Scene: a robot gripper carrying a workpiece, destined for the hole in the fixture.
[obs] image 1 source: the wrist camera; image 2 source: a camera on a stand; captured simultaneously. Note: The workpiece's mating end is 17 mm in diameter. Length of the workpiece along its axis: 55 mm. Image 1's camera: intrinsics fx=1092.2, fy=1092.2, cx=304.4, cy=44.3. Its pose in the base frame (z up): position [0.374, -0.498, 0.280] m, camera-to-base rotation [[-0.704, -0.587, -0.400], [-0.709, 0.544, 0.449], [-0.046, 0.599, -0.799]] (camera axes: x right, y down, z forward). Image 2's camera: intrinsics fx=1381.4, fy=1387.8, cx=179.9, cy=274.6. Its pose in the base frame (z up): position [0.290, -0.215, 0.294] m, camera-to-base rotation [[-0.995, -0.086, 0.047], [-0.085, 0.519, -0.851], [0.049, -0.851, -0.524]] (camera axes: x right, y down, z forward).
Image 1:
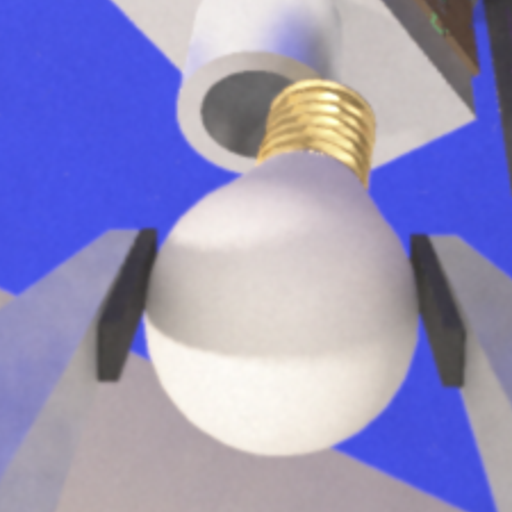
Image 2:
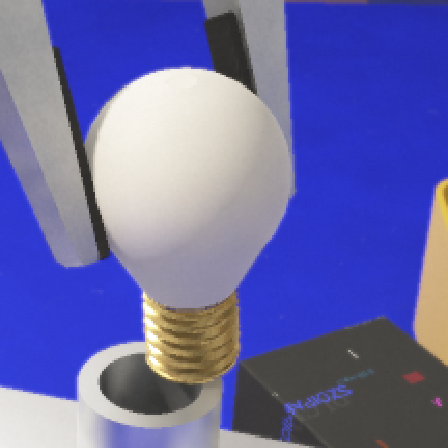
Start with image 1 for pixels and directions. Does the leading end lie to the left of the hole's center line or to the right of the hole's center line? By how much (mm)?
Right, 10.1 mm
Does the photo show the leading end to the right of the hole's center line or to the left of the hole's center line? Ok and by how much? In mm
Right, 10.1 mm
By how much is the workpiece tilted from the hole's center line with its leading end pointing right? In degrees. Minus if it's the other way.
6
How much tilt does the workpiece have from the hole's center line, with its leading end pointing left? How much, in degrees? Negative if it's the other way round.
-6
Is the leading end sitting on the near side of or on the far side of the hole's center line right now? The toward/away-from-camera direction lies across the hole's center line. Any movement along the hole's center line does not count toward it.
Near side
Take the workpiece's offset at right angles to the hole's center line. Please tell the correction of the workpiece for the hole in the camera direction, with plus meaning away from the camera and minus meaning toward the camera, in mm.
+1.3 mm
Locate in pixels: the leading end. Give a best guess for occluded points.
x=323, y=119
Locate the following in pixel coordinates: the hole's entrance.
x=258, y=116
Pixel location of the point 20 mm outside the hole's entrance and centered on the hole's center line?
x=247, y=208
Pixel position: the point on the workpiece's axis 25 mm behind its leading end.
x=298, y=237
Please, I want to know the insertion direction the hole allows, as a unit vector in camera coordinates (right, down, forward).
[0.05, -0.60, 0.80]
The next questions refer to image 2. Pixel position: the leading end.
x=192, y=356
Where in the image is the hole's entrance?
x=150, y=382
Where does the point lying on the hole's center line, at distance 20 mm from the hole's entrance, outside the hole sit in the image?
x=155, y=285
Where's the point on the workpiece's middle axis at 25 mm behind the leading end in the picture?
x=188, y=240
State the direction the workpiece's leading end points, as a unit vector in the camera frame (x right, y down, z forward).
[0.04, 0.81, 0.58]
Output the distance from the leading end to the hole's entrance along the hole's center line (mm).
1.0 mm
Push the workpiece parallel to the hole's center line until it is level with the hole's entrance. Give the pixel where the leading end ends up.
x=192, y=361
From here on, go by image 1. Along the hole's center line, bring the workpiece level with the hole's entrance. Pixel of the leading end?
x=324, y=115
